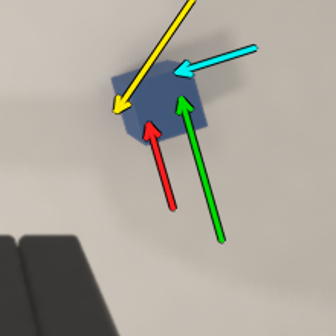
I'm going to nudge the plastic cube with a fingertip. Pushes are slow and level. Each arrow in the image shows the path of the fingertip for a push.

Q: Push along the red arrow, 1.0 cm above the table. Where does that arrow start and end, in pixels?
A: From (173, 208) to (148, 124)

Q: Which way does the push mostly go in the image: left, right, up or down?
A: up

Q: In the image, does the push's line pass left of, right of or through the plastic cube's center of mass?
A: Left of it

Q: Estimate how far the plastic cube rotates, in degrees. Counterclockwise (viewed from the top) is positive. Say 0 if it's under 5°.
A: -17
